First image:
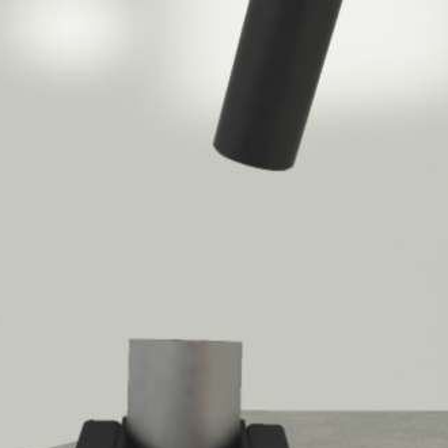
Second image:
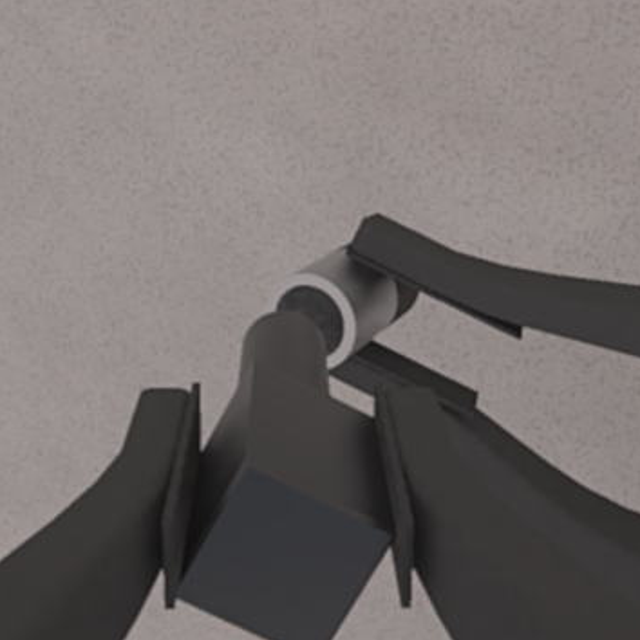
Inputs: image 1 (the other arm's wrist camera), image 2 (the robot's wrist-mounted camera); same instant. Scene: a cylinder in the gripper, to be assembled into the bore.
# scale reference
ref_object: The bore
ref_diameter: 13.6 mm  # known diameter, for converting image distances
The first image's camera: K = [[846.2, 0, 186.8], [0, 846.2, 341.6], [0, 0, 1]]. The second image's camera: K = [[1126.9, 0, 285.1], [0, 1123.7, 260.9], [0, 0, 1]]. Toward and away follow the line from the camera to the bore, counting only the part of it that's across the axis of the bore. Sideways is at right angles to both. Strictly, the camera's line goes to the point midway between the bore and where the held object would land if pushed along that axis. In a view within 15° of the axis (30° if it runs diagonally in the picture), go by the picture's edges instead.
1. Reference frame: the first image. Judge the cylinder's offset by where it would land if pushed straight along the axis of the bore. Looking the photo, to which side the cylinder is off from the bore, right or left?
Right
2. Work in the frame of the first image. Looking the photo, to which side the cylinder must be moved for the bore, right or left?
Left
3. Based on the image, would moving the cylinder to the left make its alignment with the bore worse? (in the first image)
No
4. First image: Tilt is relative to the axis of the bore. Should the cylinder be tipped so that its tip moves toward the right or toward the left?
Its tip should move toward the right.
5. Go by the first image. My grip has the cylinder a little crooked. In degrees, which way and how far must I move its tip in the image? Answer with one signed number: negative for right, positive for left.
-13°
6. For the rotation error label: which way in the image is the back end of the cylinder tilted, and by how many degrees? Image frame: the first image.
Right, 13°
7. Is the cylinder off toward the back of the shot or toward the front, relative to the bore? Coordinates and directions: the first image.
Toward the front
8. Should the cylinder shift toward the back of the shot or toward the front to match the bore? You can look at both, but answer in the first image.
Toward the back
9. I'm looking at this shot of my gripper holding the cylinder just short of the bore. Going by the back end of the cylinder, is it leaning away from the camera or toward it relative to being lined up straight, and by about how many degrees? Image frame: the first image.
Toward the camera, 25°
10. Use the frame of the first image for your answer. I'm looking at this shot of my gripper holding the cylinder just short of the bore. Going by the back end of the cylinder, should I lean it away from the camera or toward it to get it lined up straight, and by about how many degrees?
Away from the camera, 25°
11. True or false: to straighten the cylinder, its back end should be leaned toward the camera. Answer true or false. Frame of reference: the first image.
false
